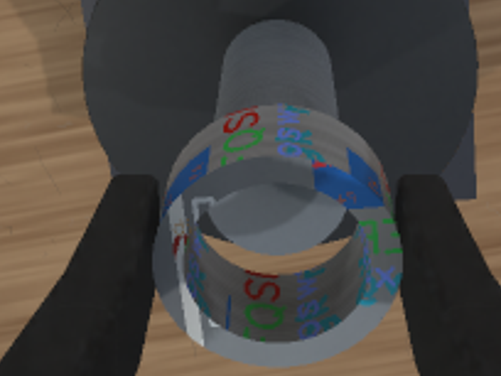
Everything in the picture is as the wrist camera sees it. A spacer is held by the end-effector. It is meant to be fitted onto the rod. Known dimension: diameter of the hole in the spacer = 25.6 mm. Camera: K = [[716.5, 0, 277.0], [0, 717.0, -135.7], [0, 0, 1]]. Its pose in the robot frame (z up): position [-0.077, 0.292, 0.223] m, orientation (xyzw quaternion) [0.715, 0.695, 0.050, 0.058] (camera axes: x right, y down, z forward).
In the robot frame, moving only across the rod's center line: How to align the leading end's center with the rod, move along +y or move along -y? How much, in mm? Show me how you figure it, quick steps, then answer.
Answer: Move right ≈ -0.1 mm, along [0.03, 1.00, -0.01]
Move farther from the camera ≈ 7.6 mm, along [1.00, -0.03, -0.08]
y: -0.1 × 1.0 + 7.6 × -0.03 = -0.3 mm
Answer: 0.3 mm -y
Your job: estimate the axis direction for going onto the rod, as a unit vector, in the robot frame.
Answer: [-0.08, -0.01, -1.00]
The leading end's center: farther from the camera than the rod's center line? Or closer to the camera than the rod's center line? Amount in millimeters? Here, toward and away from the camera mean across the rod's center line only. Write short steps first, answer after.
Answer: Leading end at (277, 203), rod at (276, 194)
Gap along the axis ≈ 11.9 mm
Pushed straight on, it lands at (277, 154)
Its miss has a component of 39.5 px closer to the camera
Scale that way ≈ 5.17 px/mm
Offset = 39.5 / 5.17 = 7.6 mm
Answer: 7.6 mm closer
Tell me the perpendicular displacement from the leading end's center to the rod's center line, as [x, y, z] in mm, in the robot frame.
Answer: [7.6, -0.4, -0.6]
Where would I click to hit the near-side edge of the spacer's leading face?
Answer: (277, 103)
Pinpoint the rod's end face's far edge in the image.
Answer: (276, 255)
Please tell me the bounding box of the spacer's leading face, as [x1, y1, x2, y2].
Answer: [165, 103, 388, 296]
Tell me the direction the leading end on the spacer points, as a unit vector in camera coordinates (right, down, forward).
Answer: [0.00, -0.23, 0.97]
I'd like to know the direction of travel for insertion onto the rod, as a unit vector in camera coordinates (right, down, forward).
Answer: [0.00, -0.23, 0.97]
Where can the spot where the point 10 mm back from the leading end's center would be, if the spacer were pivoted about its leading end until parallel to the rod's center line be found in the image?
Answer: (277, 253)
